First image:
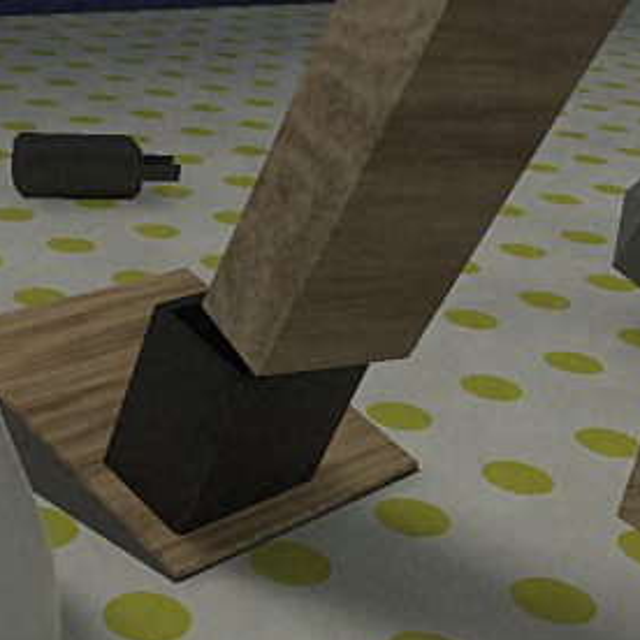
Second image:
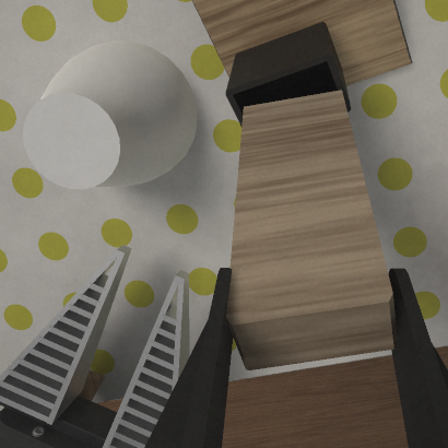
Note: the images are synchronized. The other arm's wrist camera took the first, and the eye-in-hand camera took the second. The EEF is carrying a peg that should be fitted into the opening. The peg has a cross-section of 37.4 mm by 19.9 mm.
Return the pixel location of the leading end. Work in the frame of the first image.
(304, 337)
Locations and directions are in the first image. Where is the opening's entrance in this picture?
(272, 320)
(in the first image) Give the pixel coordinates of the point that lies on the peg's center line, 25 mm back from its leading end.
(363, 225)
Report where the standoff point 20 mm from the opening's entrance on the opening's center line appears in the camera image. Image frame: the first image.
(310, 230)
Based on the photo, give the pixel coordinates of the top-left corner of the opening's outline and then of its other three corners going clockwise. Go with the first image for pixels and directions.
(168, 310), (299, 274), (371, 330), (241, 374)
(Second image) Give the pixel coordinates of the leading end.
(296, 119)
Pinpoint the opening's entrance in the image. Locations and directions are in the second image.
(288, 101)
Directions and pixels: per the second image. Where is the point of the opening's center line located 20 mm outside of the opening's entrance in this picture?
(288, 126)
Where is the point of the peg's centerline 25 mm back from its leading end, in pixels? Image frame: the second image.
(300, 156)
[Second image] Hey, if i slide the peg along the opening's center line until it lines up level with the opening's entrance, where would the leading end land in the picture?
(296, 117)
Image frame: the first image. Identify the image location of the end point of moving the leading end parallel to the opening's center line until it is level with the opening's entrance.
(301, 343)
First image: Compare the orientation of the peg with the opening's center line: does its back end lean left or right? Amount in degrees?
3° right
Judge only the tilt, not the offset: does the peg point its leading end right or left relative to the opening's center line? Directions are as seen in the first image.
left
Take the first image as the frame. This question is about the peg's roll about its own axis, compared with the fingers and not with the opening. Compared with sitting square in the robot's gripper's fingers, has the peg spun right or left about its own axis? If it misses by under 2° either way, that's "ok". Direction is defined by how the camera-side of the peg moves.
right
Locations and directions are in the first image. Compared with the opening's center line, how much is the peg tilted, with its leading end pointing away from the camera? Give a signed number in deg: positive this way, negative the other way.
1
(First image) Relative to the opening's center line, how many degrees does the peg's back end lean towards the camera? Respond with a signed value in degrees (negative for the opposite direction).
1
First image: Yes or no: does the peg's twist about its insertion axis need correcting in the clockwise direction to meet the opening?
No
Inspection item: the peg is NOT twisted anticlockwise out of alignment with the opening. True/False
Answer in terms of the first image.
True
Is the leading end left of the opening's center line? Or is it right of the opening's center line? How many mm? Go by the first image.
6.7 mm right
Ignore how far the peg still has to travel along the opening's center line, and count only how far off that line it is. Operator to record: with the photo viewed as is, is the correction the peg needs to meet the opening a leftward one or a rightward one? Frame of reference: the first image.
Leftward
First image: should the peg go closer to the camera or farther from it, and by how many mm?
farther from the camera, 3.6 mm
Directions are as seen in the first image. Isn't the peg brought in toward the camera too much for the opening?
Yes
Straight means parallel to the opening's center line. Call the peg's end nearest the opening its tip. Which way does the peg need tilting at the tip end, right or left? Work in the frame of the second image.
Right
